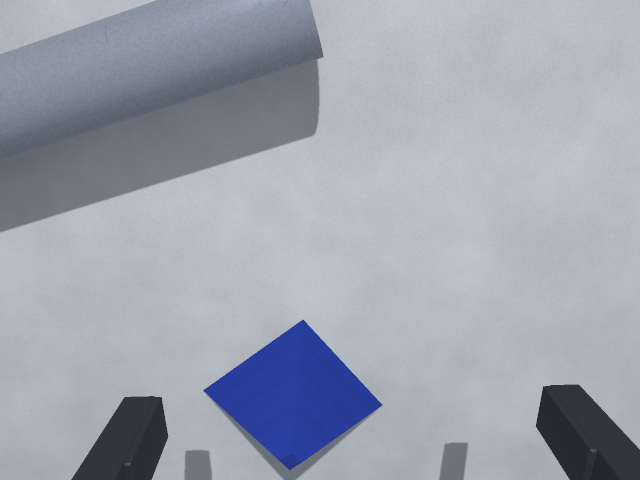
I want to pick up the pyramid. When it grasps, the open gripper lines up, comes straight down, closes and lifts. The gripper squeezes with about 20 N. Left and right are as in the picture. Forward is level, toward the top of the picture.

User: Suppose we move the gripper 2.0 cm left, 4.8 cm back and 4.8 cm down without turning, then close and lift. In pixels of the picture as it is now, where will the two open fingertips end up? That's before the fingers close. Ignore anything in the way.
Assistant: (165, 426) and (420, 419)

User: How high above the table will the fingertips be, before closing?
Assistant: 1.6 cm

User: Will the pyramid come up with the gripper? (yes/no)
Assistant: no

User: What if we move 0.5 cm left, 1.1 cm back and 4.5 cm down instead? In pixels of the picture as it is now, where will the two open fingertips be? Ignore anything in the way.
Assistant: (189, 358) and (466, 350)
